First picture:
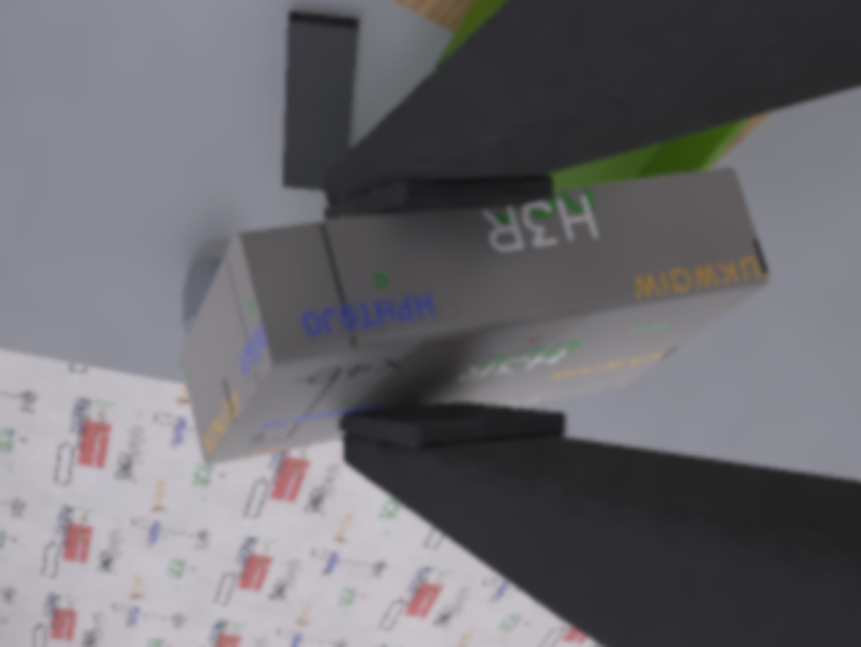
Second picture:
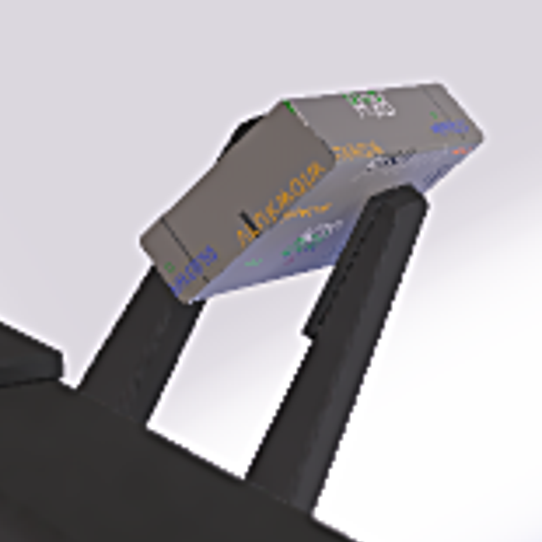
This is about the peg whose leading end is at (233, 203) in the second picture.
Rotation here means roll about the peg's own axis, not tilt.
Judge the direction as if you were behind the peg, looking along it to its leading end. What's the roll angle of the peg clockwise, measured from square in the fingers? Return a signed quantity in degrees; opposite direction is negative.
-19

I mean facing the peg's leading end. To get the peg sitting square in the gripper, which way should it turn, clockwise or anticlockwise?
Anticlockwise

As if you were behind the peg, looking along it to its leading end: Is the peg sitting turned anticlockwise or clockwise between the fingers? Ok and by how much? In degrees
Anticlockwise, 19 degrees

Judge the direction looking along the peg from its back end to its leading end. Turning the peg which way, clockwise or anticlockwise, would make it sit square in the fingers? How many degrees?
Clockwise, 19 degrees

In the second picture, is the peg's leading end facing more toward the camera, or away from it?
Toward
